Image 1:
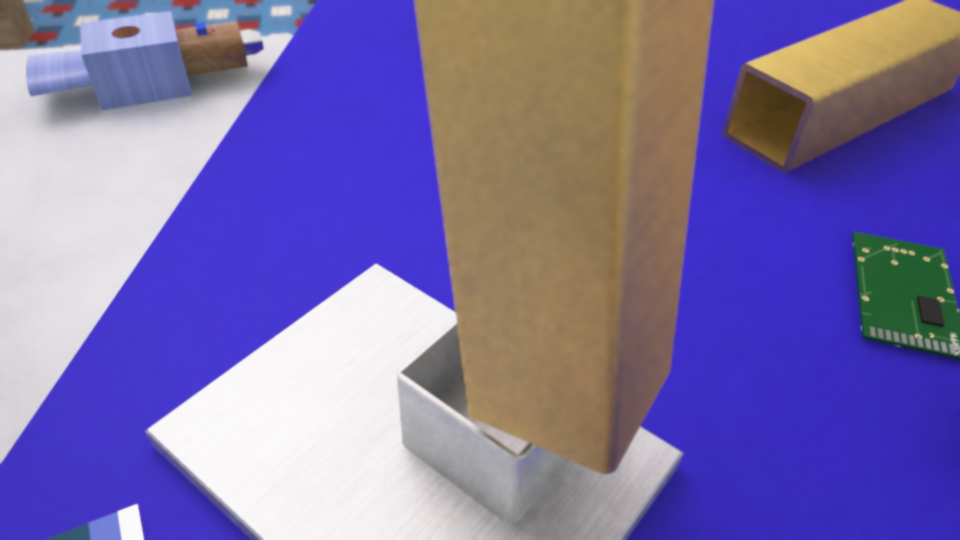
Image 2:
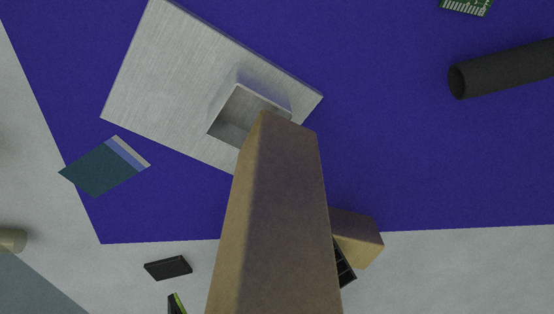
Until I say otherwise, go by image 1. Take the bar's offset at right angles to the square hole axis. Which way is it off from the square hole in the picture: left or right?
Right
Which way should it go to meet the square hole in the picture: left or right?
Left
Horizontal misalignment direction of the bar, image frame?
right
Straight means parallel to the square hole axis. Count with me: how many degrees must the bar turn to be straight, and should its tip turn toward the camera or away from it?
4 degrees, away from the camera.
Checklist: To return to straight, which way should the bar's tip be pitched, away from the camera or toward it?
The tip should be pitched 4° away from the camera.
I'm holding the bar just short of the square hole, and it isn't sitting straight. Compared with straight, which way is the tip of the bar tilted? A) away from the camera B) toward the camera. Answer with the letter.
B
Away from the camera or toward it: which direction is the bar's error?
Toward the camera.
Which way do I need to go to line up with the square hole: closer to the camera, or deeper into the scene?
Deeper into the scene.
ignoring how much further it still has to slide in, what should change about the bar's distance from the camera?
make it farther
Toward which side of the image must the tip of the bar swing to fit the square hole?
Left
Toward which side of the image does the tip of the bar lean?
Right
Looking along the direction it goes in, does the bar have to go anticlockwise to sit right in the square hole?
No
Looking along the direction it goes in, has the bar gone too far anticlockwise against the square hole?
Yes
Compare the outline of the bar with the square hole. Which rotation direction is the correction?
Clockwise
